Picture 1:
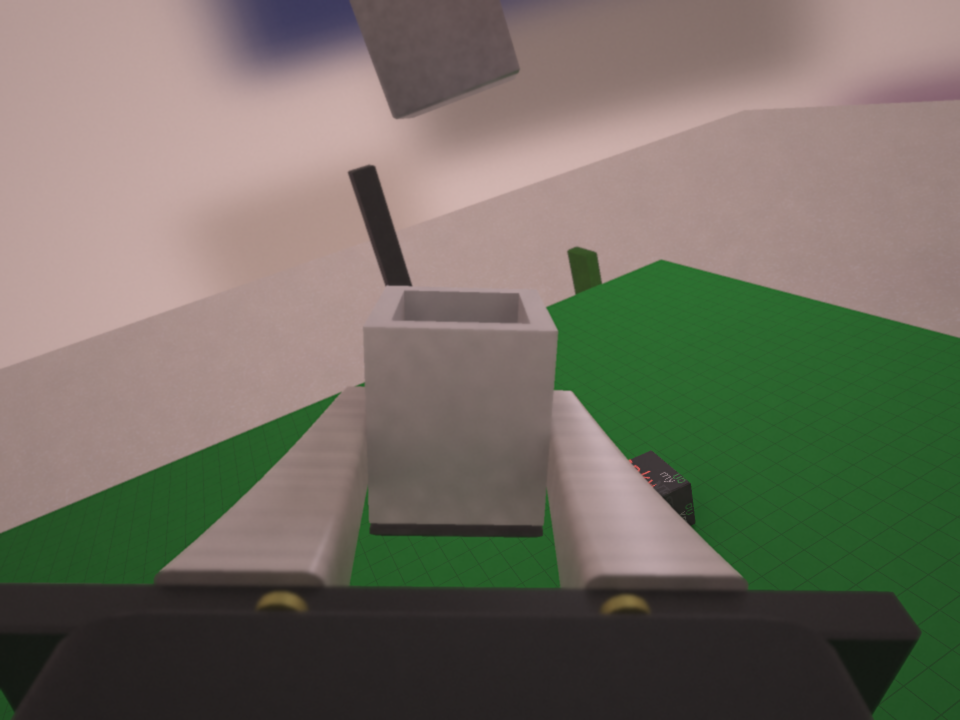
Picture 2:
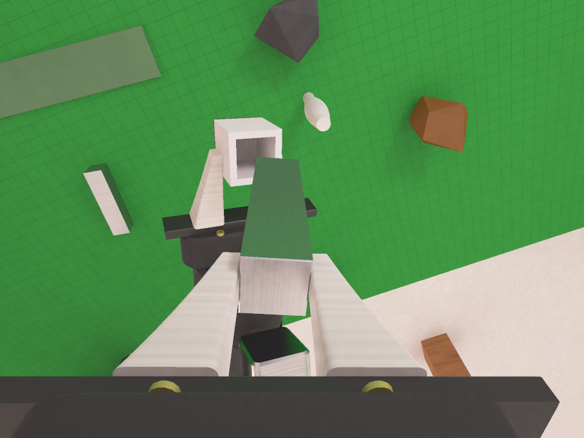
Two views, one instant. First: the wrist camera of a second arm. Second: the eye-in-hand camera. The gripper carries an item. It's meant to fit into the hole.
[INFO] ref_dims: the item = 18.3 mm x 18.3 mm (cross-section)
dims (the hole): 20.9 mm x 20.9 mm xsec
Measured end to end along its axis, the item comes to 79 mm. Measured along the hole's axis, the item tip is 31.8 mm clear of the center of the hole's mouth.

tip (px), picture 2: [276, 177]
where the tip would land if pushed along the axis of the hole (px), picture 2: [254, 158]
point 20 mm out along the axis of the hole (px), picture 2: [269, 169]
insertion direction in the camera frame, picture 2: [-0.39, -0.41, 0.83]
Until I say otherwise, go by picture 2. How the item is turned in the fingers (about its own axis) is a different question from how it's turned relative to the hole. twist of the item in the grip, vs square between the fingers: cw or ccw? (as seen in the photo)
cw
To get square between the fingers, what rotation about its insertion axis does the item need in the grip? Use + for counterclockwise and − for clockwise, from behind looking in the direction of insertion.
3°
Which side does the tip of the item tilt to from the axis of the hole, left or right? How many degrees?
21° right
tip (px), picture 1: [459, 97]
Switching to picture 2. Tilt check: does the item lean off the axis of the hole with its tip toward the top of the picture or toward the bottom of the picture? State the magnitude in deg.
1° up
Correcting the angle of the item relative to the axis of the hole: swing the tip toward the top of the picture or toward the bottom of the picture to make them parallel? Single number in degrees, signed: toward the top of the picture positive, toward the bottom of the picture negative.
-1
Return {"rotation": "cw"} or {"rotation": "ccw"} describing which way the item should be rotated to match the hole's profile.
{"rotation": "ccw"}
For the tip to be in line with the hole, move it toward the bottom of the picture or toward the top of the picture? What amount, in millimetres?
0 mm
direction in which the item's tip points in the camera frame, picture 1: [0.33, 0.88, 0.35]
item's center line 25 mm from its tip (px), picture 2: [276, 201]
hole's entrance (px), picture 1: [461, 305]
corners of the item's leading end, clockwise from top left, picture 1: [393, 120], [520, 71], [516, 78], [410, 118]
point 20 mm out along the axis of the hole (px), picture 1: [464, 180]
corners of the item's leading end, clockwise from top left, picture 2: [256, 156], [298, 159], [294, 197], [254, 194]
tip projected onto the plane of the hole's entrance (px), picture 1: [456, 305]
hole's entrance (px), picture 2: [256, 158]
